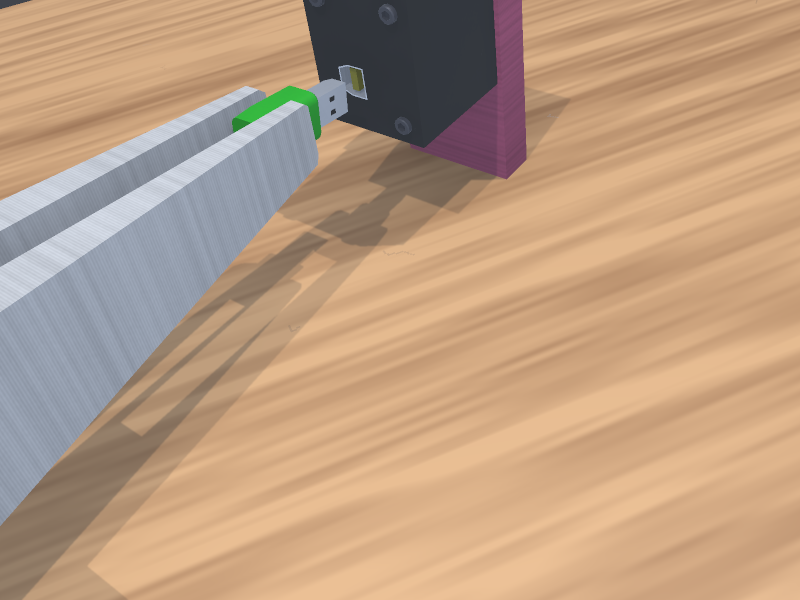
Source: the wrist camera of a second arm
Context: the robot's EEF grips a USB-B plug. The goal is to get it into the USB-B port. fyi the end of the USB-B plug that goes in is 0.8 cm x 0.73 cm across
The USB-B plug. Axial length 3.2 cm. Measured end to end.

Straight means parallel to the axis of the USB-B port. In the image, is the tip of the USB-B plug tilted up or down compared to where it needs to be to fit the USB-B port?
down
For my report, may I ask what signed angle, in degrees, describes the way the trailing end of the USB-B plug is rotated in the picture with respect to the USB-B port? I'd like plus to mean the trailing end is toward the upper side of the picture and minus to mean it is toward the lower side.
+5°
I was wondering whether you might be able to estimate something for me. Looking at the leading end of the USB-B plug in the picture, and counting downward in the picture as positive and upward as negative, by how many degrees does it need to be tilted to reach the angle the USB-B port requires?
-5°
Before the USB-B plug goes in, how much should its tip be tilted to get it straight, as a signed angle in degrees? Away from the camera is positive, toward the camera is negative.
-5°
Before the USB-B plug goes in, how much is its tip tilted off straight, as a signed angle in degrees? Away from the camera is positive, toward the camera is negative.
+5°
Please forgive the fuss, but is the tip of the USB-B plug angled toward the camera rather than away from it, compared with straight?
No
